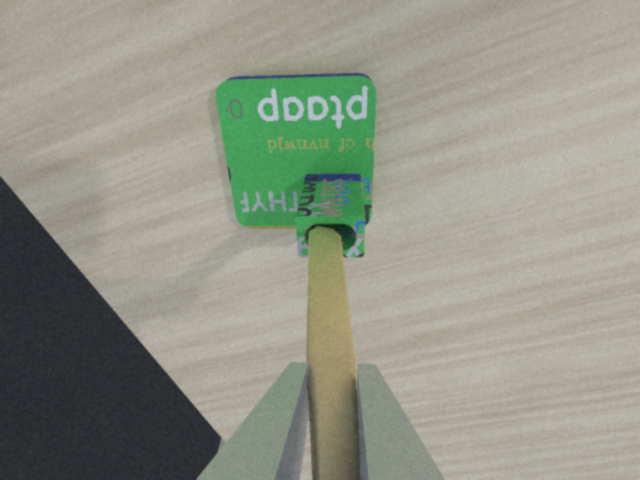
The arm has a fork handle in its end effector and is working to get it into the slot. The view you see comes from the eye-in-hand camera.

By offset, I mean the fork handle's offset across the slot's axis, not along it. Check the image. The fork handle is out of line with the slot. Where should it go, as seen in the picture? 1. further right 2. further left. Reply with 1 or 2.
1
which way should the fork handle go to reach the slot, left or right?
right
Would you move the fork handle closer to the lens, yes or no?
No
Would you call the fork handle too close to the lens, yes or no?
Yes
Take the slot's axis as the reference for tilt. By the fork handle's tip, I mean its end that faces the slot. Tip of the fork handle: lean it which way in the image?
Right
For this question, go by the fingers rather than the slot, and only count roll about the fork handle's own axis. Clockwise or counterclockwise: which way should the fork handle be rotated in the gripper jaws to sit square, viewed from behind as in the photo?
Counterclockwise
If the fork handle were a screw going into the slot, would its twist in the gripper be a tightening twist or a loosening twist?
It would be a tightening twist of 15 degrees.
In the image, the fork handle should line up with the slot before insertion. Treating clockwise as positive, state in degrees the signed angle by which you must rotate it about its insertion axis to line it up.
-15°
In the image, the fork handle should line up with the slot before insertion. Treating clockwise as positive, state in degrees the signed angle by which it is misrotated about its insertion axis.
+15°
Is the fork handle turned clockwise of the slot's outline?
Yes.
